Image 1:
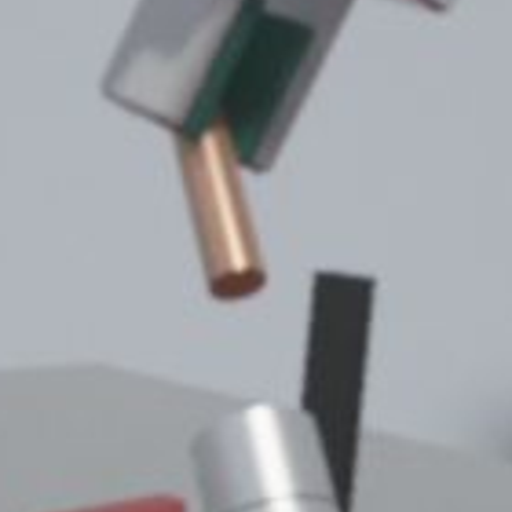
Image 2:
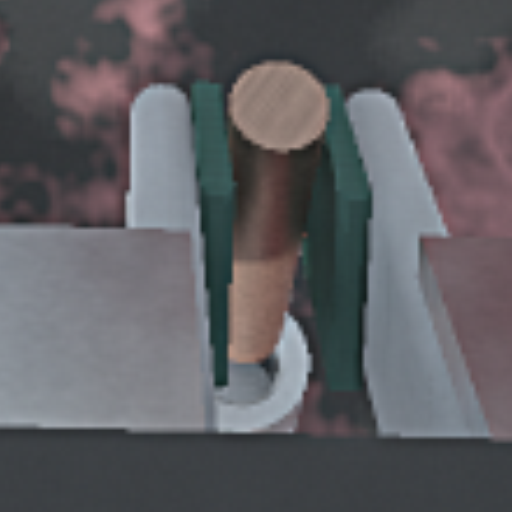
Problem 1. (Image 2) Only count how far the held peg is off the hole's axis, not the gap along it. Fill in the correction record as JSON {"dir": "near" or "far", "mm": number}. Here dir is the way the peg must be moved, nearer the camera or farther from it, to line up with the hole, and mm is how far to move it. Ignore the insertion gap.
{"dir": "far", "mm": 3}

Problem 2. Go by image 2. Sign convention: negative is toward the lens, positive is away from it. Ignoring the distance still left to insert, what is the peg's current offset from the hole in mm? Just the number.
-3

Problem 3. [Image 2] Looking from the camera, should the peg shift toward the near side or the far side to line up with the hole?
Far side
